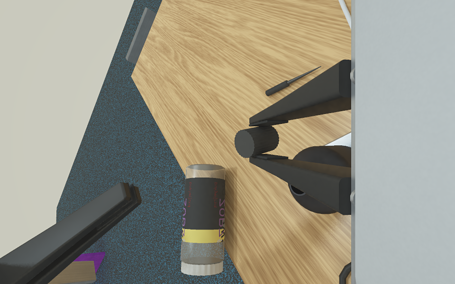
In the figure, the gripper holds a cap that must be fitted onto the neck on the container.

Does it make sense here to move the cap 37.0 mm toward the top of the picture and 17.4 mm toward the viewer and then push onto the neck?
No. That move goes the wrong way. Tilt the cap's rear end 9 degrees toward the top of the picture and 10 degrees toward the viewer, pivoting on its leading end. Move the cap 37.0 mm toward the bottom of the picture and 17.4 mm toward the viewer. Then push it straight on.
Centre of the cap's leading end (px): x=268, y=137
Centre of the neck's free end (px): x=298, y=185
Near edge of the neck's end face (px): x=308, y=185
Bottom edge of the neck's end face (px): x=300, y=196
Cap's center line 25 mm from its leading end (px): x=244, y=143
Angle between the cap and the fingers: 63 degrees
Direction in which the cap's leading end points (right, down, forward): [0.76, -0.18, 0.62]
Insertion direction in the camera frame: [0.67, 0.00, 0.74]
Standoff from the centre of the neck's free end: 2.4 mm
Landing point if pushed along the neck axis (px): x=270, y=137
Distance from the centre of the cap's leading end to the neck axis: 40.9 mm
